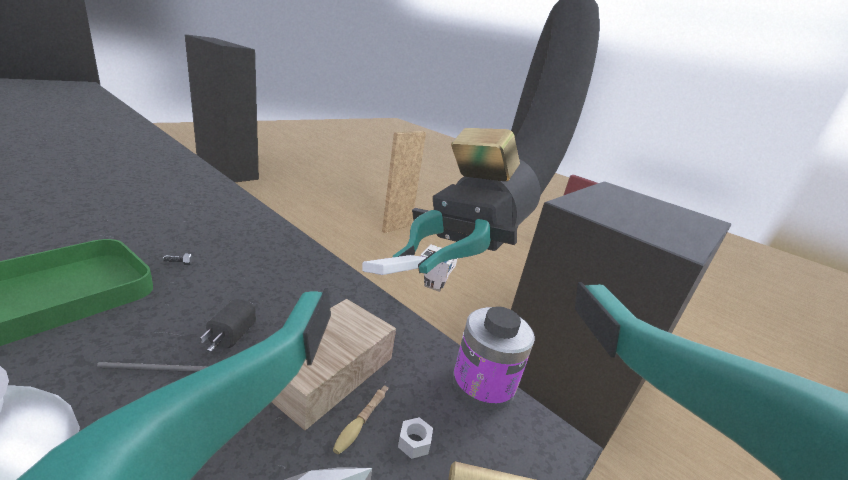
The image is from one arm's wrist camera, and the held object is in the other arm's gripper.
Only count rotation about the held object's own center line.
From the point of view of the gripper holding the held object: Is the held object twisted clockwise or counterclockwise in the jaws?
Clockwise

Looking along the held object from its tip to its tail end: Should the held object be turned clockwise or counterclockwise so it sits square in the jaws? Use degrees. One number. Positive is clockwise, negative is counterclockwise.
7.1

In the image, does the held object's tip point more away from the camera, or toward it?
Toward
